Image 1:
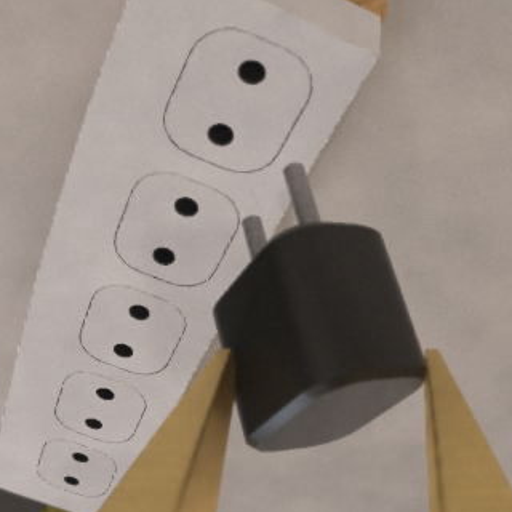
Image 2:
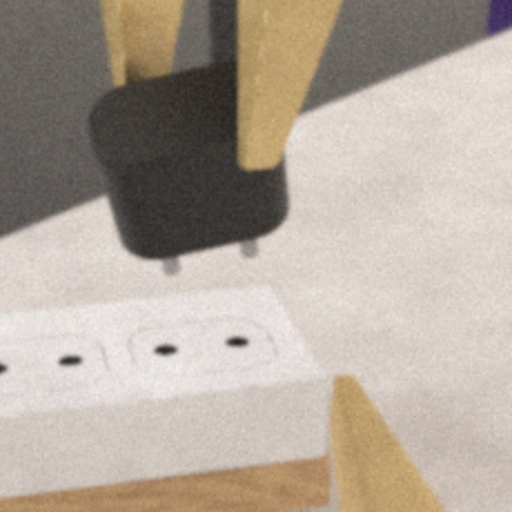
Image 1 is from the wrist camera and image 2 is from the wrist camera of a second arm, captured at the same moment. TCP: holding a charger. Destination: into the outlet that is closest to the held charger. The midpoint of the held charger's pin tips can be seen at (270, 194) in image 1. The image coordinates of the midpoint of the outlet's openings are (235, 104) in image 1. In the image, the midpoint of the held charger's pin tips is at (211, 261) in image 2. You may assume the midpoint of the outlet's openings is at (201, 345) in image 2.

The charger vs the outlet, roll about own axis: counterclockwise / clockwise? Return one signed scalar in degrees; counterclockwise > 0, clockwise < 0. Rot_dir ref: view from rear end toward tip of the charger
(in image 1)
-3
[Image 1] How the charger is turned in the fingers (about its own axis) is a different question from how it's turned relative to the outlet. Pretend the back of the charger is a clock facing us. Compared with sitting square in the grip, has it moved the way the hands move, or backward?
It has moved the way the hands move, 36°.
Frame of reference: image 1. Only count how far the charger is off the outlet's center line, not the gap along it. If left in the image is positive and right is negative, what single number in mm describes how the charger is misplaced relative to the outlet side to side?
-12.3 mm
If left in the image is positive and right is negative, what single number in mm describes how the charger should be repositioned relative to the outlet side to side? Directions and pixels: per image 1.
+12.3 mm
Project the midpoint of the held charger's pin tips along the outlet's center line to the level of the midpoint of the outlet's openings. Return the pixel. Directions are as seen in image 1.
(284, 123)
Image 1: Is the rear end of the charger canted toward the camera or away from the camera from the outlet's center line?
Away
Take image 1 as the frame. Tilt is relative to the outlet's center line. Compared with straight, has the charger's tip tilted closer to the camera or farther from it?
Closer to the camera.
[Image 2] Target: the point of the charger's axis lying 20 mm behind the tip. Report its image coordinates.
(200, 206)
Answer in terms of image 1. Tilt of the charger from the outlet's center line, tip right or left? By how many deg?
24 degrees left
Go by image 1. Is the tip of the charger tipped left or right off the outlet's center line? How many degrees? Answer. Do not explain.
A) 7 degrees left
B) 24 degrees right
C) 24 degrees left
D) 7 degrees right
C
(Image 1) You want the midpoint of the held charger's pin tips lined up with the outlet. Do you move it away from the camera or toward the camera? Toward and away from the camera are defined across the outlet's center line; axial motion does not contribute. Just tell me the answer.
Toward
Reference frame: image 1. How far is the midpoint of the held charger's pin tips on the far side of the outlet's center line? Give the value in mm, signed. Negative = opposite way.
2.0
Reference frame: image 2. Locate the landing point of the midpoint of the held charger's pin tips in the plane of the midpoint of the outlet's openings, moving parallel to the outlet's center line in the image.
(213, 367)
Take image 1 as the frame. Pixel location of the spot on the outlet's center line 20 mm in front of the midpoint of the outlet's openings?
(221, 150)
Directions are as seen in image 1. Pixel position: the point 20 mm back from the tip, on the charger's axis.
(294, 277)
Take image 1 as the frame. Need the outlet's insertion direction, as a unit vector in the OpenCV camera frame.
[0.00, -0.72, 0.69]
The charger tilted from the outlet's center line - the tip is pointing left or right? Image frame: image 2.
Right
